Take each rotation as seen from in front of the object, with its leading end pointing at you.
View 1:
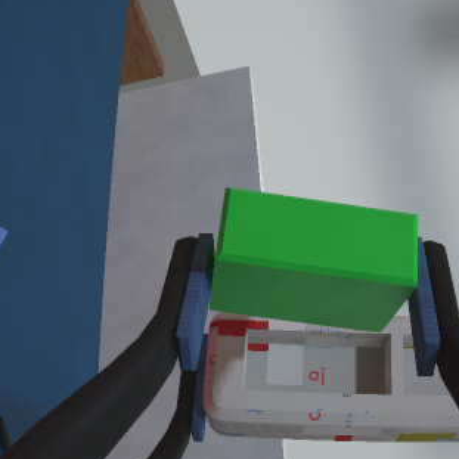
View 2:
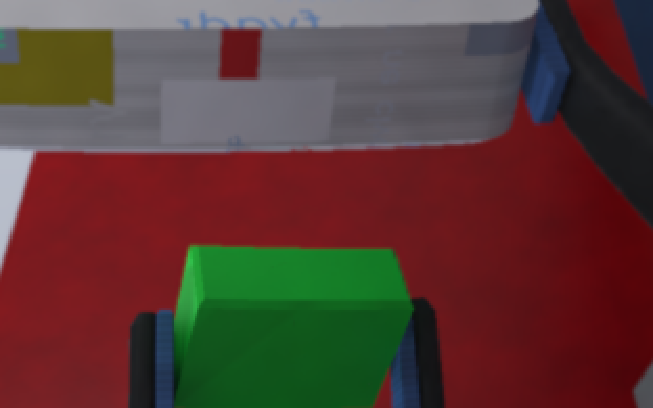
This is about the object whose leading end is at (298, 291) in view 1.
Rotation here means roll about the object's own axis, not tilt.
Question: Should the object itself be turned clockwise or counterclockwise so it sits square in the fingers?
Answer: Clockwise
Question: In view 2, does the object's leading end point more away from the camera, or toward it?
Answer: Toward
